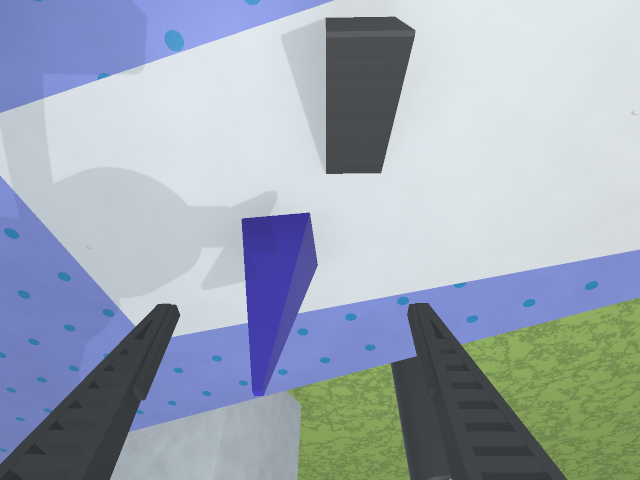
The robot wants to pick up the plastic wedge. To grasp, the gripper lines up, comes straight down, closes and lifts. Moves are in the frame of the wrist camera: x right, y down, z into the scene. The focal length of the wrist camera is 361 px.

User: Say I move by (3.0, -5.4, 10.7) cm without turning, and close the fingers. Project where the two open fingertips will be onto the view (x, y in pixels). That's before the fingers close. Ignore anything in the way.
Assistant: (300, 184) and (414, 183)

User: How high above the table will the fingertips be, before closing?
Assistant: 1.0 cm

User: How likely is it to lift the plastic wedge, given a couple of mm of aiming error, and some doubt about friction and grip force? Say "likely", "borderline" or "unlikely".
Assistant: unlikely
